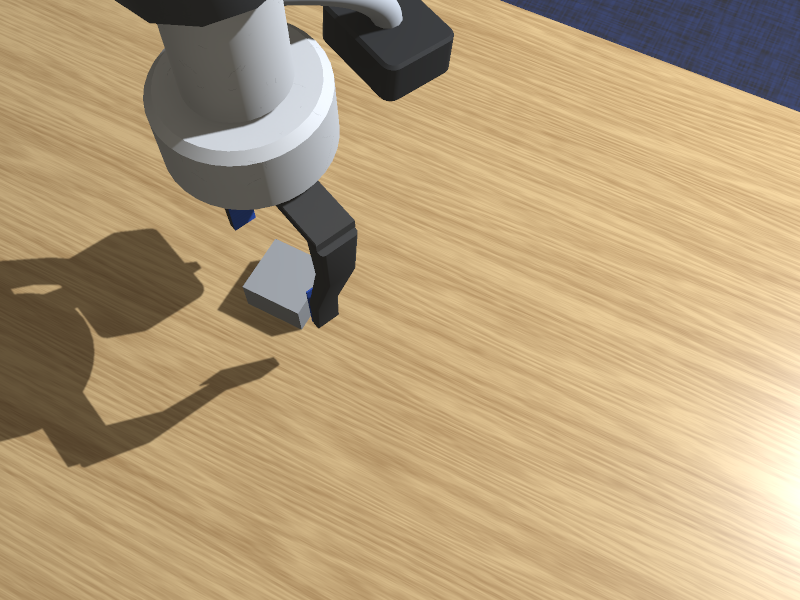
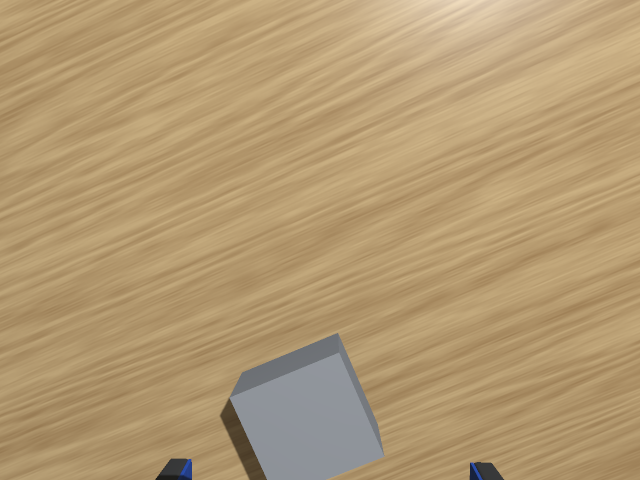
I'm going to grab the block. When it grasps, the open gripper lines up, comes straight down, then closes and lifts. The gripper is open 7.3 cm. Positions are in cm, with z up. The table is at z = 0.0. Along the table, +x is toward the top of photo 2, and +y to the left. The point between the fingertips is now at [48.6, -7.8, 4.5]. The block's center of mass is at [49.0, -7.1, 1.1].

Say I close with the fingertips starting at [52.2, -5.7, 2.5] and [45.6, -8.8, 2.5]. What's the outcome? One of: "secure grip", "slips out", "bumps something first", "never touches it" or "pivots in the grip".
never touches it
